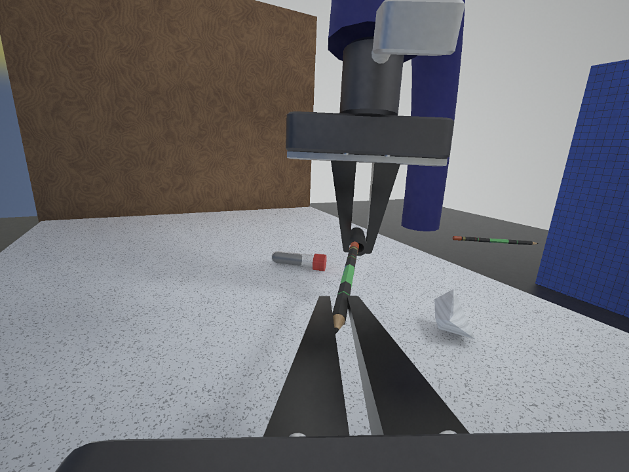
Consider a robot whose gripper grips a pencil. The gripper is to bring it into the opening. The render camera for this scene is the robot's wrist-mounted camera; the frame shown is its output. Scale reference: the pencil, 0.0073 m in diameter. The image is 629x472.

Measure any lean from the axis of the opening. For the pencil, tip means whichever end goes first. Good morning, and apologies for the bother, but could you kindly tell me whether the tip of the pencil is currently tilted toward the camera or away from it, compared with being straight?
Away

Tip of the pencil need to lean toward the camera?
Yes
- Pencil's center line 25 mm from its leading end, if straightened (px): [356, 256]
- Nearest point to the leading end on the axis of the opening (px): [359, 249]
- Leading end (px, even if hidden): [354, 245]

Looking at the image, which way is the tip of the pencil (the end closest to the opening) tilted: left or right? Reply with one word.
right

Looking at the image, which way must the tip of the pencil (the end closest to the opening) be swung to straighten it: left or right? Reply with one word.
left
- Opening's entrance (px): [359, 247]
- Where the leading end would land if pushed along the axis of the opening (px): [354, 243]

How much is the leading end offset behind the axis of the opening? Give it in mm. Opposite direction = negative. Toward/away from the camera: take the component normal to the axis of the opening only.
-4.9

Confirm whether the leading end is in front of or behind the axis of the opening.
In front
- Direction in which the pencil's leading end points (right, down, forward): [0.18, -0.23, 0.95]
